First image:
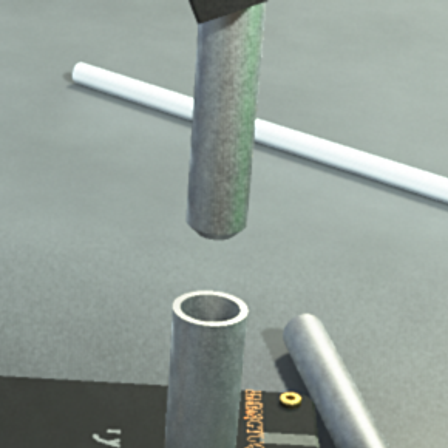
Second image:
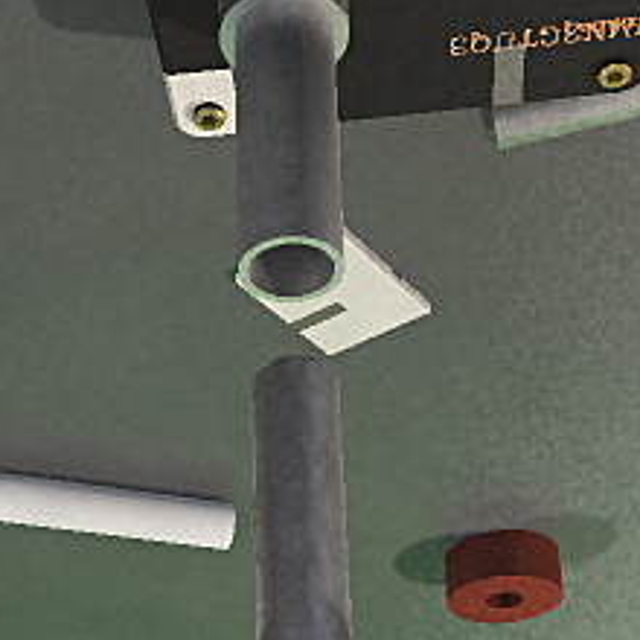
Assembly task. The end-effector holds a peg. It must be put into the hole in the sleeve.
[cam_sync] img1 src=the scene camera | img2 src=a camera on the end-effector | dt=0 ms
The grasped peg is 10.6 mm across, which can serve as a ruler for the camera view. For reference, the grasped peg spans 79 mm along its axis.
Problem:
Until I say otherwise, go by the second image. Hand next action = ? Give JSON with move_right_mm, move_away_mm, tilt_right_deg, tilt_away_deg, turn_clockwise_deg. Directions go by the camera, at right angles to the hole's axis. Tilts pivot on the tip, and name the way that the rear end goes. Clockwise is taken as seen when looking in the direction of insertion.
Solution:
{"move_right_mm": 0.0, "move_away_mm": 0.0, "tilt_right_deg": 0, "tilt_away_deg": 0, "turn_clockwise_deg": 0}
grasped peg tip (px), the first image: (215, 231)
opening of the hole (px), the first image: (210, 308)
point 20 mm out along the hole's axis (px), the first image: (218, 202)
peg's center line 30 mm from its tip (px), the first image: (228, 60)
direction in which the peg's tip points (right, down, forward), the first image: [-0.07, 0.81, 0.58]
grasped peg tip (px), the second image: (294, 370)
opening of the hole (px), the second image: (291, 270)
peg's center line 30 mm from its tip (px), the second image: (302, 595)
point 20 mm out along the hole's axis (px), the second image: (295, 409)
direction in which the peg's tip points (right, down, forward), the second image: [-0.01, -0.93, 0.37]
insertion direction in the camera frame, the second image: [-0.01, -0.93, 0.37]
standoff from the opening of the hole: 14.6 mm
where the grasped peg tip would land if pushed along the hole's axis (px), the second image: (291, 270)
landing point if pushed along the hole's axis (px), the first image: (210, 308)
